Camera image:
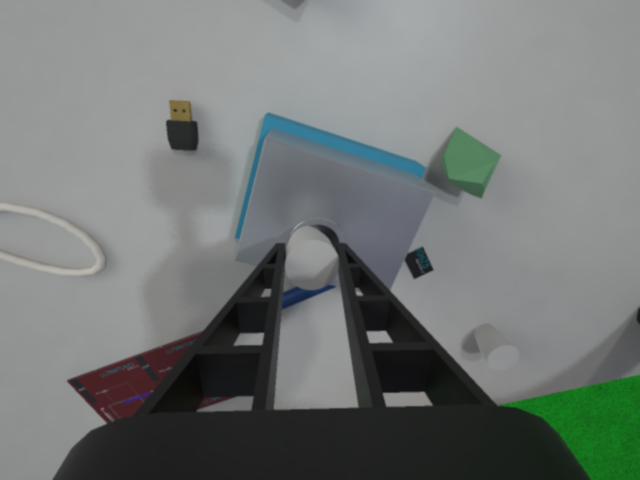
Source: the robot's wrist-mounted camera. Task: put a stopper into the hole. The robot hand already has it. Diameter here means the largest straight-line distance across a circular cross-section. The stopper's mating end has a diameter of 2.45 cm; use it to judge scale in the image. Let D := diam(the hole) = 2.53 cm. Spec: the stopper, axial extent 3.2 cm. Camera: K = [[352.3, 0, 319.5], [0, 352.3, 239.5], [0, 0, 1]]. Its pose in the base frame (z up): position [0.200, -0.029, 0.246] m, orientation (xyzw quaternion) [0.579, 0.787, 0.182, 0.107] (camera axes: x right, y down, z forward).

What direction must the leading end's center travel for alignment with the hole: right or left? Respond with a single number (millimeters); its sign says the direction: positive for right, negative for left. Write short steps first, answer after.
Leading end at (306, 241), hole at (317, 245)
Gap along the axis ≈ 1.1 mm
Pushed straight in, it lands at (306, 241)
Its miss has a component of 10.2 px left
Scale that way ≈ 1.77 px/mm
Offset = 10.2 / 1.77 = 5.8 mm
Final answer: 5.8
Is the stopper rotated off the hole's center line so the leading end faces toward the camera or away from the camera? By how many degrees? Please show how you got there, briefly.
Leading end at (306, 241)
30 mm back along its center line: (311, 263)
If it were straight, that would be at (307, 267)
The difference has a component of 3.6 px toward the camera
At about 1.84 px/mm, that's 3.6 / 1.84 = 2.0 mm
Its rear end leans asin(2.0 / 30) = 4° that way, so its leading end points away from the camera
Final answer: Away, 4°
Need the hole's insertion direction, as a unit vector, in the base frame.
[0.00, 0.00, -1.00]
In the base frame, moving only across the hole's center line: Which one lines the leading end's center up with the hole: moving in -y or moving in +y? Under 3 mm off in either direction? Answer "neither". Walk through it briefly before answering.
Move right ≈ 5.8 mm, along [-0.34, 0.94, 0.00]
Move away from the camera ≈ 3.0 mm, along [0.94, 0.34, 0.00]
y: 5.8 × 0.94 + 3.0 × 0.34 = 6.5 mm
Final answer: +y
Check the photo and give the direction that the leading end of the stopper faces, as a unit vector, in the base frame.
[0.09, -0.05, -0.99]
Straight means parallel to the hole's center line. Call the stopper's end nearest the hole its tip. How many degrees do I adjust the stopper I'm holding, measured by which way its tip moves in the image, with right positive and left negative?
4°
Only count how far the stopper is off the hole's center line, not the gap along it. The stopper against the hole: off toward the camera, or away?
toward the camera
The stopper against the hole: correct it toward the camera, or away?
away
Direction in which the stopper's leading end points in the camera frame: [-0.12, -0.34, 0.93]
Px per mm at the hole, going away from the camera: 1.6
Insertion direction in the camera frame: [-0.04, -0.41, 0.91]
